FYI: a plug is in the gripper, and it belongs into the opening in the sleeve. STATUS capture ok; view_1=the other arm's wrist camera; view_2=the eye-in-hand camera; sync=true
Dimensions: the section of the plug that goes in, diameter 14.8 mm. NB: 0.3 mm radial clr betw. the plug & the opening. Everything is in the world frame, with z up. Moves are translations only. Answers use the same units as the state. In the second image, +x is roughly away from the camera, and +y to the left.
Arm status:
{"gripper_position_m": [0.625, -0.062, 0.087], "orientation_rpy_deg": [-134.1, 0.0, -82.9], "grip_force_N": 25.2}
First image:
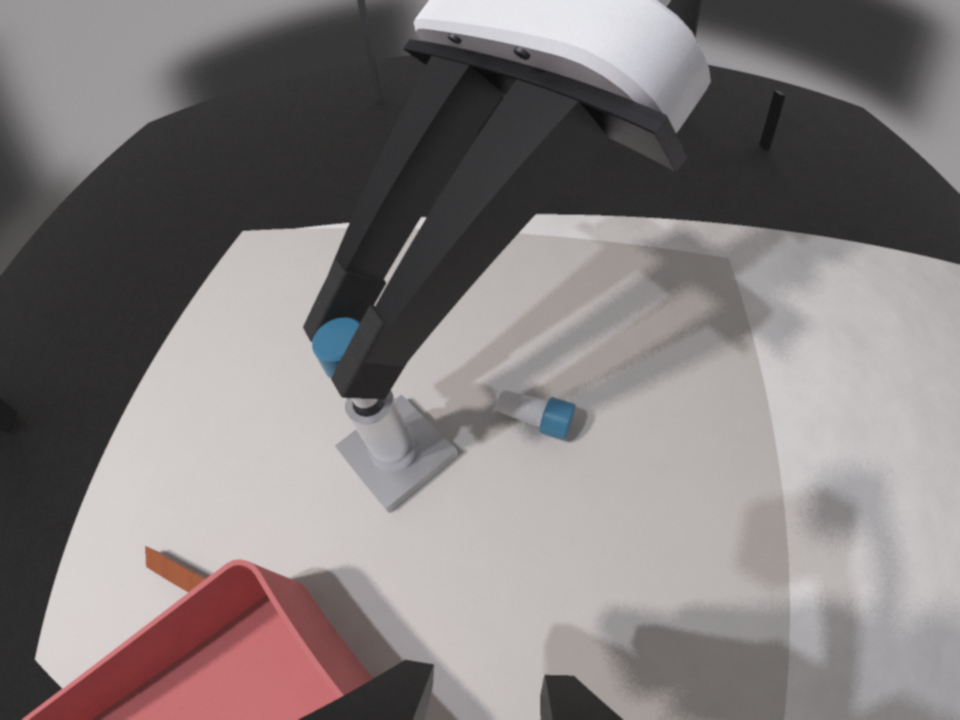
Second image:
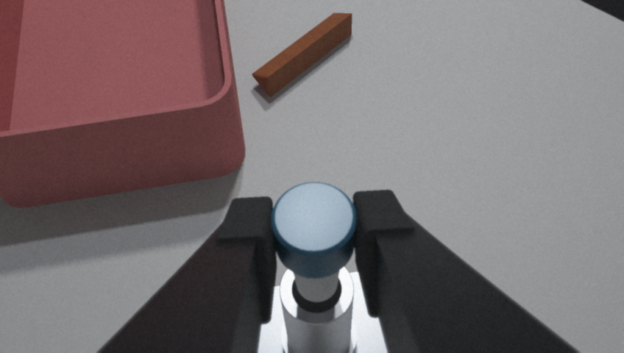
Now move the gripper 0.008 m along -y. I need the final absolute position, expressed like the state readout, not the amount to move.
[0.625, -0.070, 0.087]
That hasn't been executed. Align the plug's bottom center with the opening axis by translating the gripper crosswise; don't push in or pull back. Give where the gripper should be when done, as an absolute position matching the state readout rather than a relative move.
[0.625, -0.062, 0.087]
